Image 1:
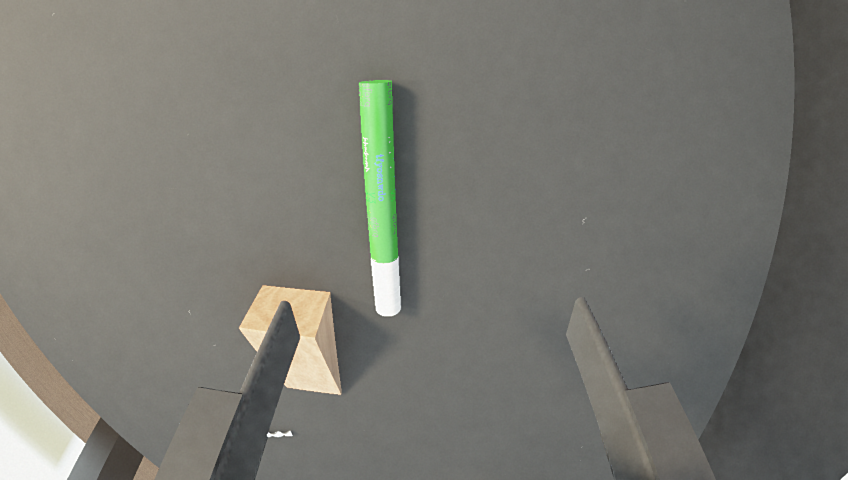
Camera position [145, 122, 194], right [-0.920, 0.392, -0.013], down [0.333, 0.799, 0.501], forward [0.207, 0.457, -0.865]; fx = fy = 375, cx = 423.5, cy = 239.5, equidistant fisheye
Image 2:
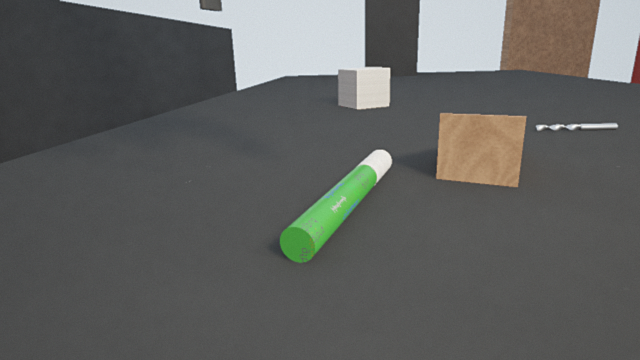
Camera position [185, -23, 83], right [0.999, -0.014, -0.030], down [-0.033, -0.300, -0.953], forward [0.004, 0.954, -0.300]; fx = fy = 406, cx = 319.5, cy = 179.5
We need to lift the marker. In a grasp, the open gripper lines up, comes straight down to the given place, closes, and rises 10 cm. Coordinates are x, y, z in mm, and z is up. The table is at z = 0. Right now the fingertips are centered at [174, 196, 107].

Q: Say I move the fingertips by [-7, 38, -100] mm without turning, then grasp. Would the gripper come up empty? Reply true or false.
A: true

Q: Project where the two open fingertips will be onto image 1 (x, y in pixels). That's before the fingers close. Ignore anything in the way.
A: [390, 247] and [540, 245]

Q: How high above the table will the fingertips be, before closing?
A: 7 mm

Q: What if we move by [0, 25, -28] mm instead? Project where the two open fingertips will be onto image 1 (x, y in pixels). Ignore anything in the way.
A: [347, 319] and [560, 315]

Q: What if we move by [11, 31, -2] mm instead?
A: [321, 378] and [553, 376]

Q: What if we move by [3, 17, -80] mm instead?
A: [352, 243] and [524, 241]

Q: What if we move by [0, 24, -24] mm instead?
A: [345, 323] and [562, 319]

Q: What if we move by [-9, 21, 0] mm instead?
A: [349, 356] and [600, 347]

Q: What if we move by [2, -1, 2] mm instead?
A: [288, 322] and [566, 320]

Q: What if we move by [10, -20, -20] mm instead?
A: [260, 250] and [514, 248]
